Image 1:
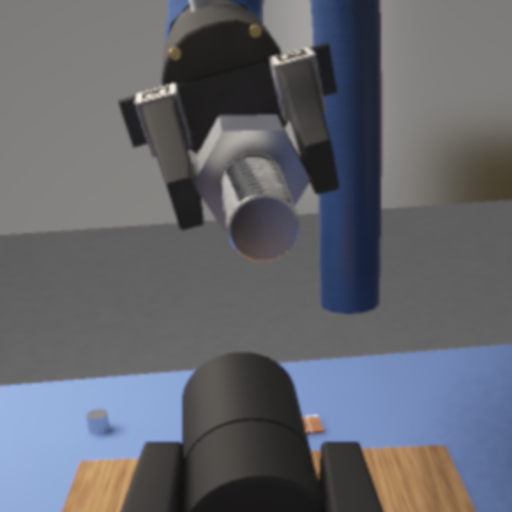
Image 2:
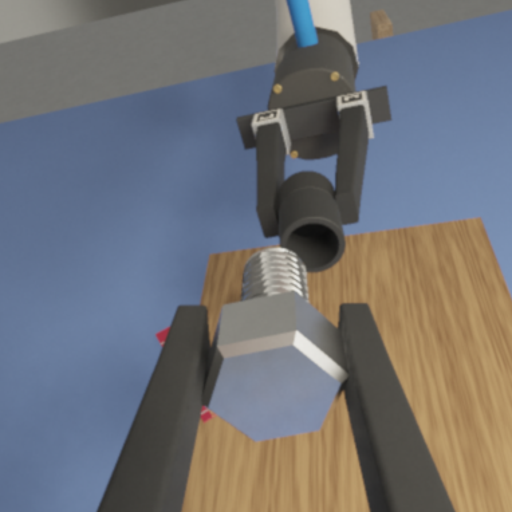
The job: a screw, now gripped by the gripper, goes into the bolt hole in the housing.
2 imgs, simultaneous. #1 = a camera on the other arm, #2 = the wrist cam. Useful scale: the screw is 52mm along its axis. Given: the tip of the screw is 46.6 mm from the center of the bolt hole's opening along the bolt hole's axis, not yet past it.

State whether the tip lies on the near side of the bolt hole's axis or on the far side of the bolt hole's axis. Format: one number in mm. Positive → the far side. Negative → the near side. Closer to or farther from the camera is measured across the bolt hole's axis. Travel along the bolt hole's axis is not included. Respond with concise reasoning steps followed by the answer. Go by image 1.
Image 1: tip at (263, 229), bolt hole at (239, 400)
Image 2: tip at (274, 273), bolt hole at (312, 246)
Let g be the gap along the axis, d the offset away from image 1's camera, and s the offset to the right in image 1
s ≈ 14.0 mm
In image 1 it looks 44.1 mm out along the axis: 0.57 g - 0.82 d + 0.06 s = 44.1
In image 2 it looks 6.9 mm out along the axis: 0.54 g + 0.84 d - 0.05 s = 6.9
Solving: g = 46.2 mm, d = -20.6 mm
Answer: -20.6

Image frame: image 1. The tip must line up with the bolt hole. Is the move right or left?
Left

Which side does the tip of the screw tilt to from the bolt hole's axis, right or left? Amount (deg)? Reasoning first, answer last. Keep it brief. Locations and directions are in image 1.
Tip at (263, 229)
50 mm back along its center line: (248, 165)
If it were straight, that would be at (248, 171)
The difference has a component of 1.4 px right
At about 3.12 px/mm, that's 1.4 / 3.12 = 0.4 mm
Its rear end leans asin(0.4 / 50) = 0° that way
Answer: 0°
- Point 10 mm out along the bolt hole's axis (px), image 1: (236, 377)
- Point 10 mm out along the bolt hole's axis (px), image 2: (314, 260)
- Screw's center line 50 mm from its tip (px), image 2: (273, 388)
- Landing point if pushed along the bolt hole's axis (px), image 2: (273, 202)
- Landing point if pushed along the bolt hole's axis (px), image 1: (286, 310)
